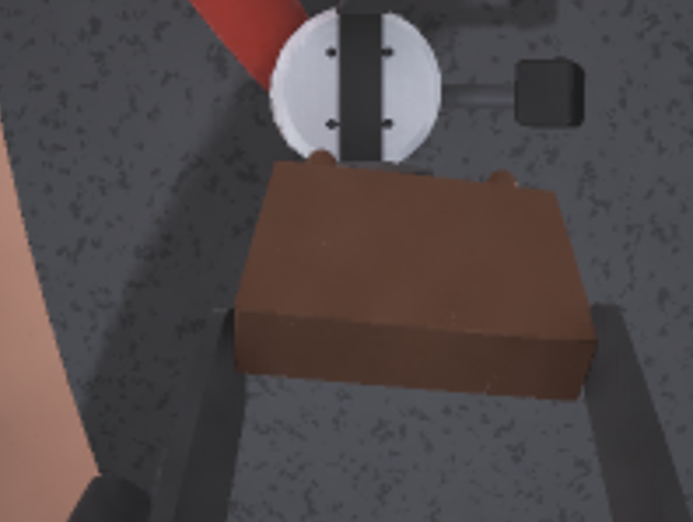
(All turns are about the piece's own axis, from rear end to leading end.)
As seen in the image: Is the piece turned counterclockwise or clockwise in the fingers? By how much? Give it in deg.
8 degrees clockwise
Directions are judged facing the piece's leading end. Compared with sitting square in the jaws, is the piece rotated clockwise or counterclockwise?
Counterclockwise
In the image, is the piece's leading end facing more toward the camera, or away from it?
Away
